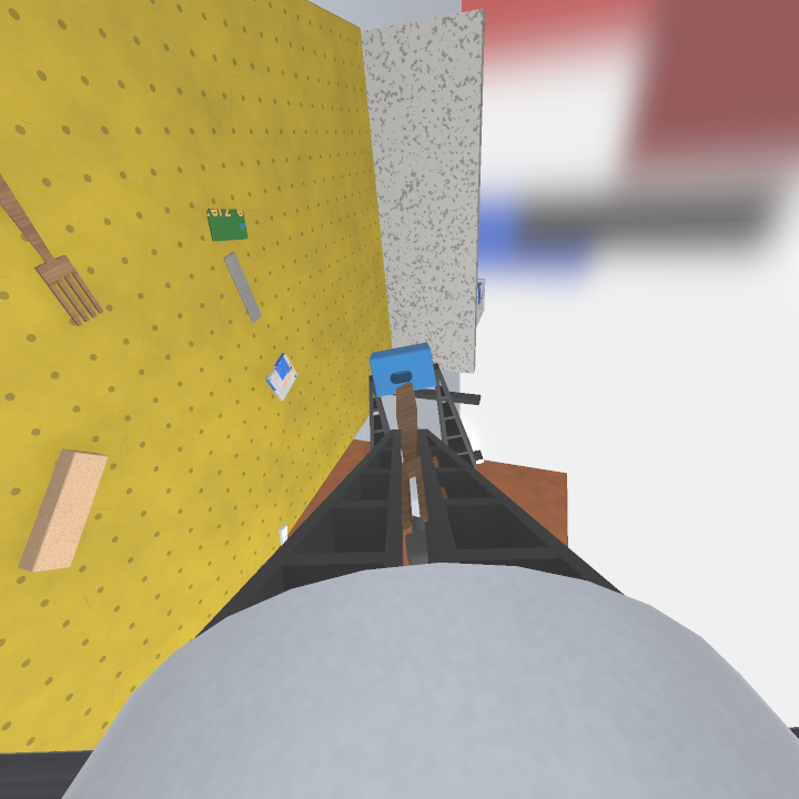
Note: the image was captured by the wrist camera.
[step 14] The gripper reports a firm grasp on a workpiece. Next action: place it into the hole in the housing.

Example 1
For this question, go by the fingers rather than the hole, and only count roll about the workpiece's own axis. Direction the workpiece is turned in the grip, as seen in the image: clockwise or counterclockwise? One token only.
counterclockwise

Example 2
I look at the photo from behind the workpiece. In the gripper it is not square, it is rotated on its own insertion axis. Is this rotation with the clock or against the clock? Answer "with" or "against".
against

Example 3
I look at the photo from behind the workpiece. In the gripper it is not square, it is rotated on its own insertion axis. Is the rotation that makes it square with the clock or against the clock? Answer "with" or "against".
with

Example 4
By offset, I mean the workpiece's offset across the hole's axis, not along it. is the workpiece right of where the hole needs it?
yes

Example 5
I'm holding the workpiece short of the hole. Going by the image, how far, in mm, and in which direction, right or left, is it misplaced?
1.8 mm, right

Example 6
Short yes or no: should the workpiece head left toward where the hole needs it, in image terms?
Yes

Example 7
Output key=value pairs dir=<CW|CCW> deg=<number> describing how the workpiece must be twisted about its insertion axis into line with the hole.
dir=CW deg=15

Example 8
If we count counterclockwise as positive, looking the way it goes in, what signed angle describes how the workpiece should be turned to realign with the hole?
-15°
